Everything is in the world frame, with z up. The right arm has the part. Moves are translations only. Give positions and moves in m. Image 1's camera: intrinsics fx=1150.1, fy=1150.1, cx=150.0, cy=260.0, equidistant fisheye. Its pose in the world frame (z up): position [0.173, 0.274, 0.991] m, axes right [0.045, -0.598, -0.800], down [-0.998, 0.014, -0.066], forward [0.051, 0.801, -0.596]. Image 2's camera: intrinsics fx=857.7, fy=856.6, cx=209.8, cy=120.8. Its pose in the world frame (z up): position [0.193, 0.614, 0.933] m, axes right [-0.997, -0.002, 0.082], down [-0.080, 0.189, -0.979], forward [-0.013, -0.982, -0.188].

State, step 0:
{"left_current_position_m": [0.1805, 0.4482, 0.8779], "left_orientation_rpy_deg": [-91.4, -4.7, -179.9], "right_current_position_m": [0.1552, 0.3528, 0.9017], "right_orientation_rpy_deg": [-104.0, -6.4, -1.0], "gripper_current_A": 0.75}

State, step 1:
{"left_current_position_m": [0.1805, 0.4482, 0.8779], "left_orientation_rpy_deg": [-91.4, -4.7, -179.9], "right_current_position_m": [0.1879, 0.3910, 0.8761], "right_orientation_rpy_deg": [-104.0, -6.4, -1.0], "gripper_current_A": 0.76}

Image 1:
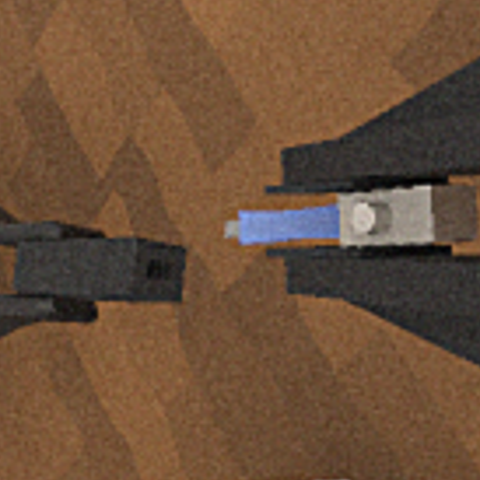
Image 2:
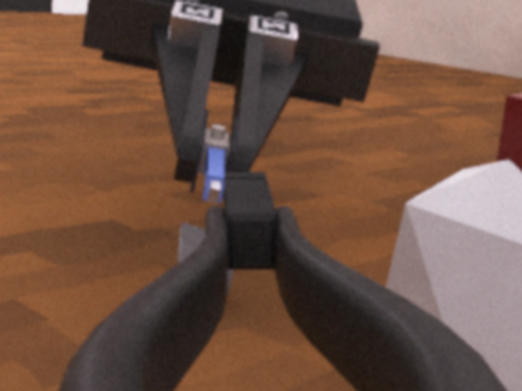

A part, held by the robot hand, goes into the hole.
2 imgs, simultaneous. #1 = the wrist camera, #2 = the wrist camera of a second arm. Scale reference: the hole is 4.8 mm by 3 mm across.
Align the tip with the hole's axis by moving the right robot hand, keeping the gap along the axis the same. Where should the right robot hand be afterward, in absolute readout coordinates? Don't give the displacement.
[0.1813, 0.3909, 0.8804]
